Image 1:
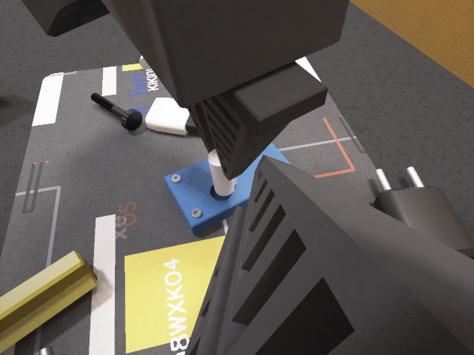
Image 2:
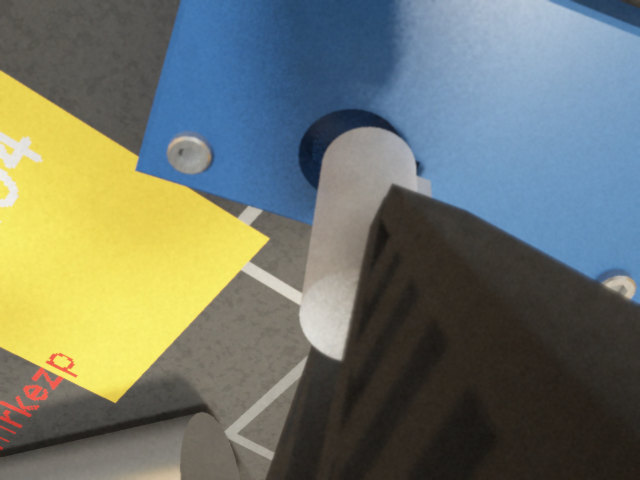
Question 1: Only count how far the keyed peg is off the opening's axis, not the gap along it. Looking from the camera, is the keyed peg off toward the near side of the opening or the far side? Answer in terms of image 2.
Far side
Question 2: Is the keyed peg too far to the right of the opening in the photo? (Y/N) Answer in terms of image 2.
Y
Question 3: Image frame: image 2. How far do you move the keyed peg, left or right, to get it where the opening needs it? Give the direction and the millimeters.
2 mm left
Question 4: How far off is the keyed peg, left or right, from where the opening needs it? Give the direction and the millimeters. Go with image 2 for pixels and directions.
2 mm right
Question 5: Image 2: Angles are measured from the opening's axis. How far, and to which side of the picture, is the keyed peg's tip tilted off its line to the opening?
3.5° to the right
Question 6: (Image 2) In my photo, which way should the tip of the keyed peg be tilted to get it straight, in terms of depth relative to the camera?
Toward the camera
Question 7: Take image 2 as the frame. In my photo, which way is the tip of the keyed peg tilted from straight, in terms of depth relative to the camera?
Away from the camera
